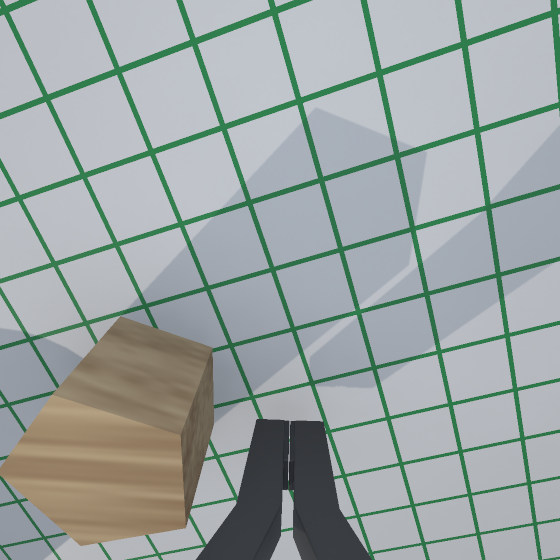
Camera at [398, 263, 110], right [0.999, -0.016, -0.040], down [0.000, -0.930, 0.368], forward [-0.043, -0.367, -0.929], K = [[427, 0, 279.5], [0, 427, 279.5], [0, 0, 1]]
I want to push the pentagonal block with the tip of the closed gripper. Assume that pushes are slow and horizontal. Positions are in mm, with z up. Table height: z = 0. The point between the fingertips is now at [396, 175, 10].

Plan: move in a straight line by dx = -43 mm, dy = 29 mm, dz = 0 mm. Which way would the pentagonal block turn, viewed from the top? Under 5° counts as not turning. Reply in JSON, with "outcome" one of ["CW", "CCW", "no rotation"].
{"outcome": "CCW"}
